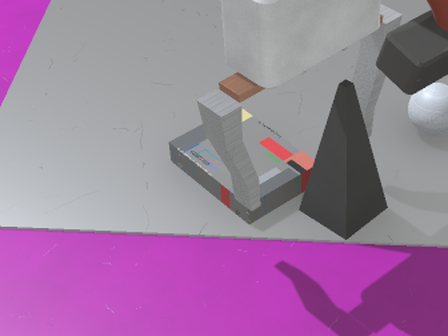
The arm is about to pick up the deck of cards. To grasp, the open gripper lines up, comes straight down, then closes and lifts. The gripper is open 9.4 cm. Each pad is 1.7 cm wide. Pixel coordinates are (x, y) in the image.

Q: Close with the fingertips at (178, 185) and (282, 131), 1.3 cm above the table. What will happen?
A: It's held firmly, and lifts cleanly.
